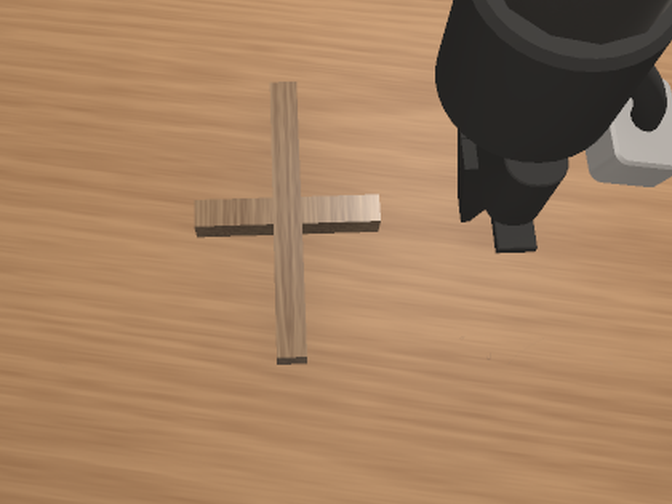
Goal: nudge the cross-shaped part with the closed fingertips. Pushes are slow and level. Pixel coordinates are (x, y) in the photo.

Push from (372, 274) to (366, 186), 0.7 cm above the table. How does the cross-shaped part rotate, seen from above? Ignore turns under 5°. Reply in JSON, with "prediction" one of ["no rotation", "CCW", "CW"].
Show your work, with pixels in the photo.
In the photo, it goes mostly up.
The center of mass is at (287, 216).
The push's line passes right of the center of mass.
Pushing up, right of the center of mass, turns it counterclockwise.
Answer: {"prediction": "CCW"}
